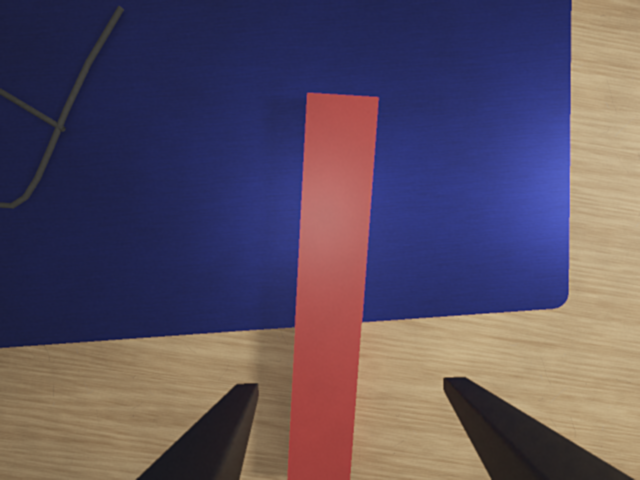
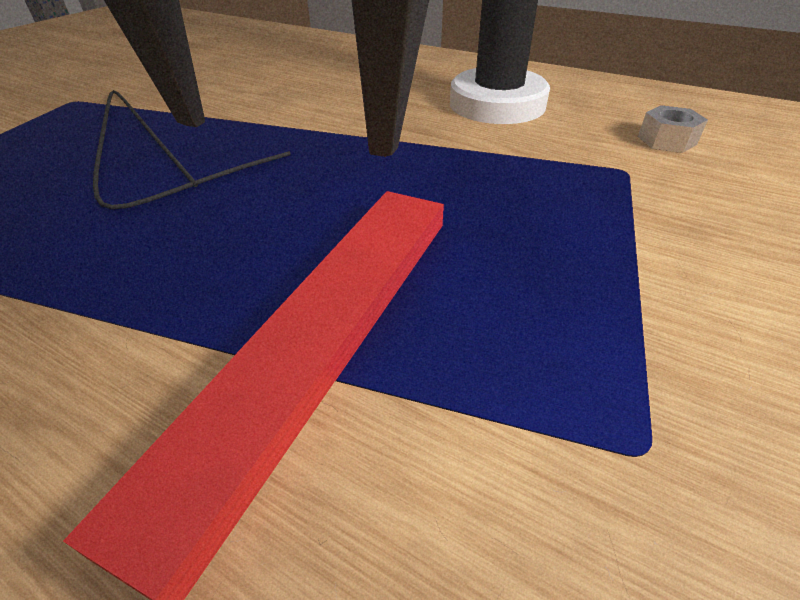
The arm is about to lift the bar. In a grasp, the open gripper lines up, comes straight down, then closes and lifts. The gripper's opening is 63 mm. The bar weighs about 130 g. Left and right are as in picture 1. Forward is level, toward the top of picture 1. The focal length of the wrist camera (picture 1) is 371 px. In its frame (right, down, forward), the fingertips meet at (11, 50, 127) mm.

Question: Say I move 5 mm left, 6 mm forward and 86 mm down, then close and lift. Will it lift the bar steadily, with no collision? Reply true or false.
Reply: false

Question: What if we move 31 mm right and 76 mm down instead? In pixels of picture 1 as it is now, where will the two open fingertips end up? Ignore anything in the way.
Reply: (337, 317) and (452, 313)

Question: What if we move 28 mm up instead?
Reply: (242, 445) and (479, 437)

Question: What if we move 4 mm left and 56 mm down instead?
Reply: (268, 330) and (396, 326)

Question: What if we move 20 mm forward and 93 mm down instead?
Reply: (282, 275) and (390, 272)

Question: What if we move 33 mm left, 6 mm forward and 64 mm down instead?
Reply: (212, 314) and (335, 310)

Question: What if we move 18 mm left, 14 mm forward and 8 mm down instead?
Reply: (210, 340) and (386, 334)

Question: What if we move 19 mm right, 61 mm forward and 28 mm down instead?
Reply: (313, 206) and (472, 202)
